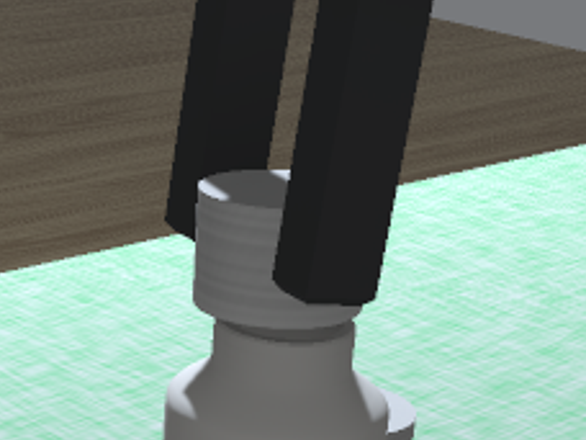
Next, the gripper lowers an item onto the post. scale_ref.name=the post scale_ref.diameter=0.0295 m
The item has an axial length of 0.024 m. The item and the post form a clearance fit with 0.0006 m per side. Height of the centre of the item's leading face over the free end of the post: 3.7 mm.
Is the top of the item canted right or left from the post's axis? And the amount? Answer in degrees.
1 degree left

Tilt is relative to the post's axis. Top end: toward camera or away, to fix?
toward

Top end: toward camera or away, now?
away

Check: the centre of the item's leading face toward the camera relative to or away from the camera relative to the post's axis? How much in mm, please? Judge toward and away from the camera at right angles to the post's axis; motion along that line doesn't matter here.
2.0 mm toward
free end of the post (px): (285, 318)
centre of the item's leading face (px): (276, 304)
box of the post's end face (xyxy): [218, 295, 353, 343]
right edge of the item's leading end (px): (361, 309)
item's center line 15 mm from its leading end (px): (281, 232)
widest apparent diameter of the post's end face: 136 px
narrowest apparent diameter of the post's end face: 46 px
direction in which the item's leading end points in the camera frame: [-0.03, 0.91, 0.41]
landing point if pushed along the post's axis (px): (275, 321)
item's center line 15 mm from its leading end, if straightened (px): (283, 233)
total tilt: 3 degrees
